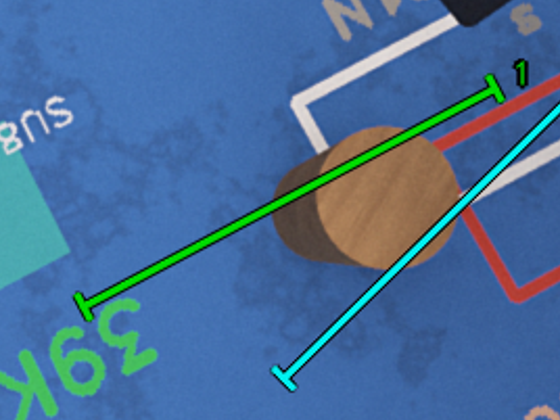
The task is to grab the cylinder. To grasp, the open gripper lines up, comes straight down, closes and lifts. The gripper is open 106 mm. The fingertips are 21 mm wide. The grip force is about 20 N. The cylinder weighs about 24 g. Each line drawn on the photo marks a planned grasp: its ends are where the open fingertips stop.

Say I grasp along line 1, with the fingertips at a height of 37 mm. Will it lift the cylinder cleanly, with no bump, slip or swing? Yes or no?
Yes
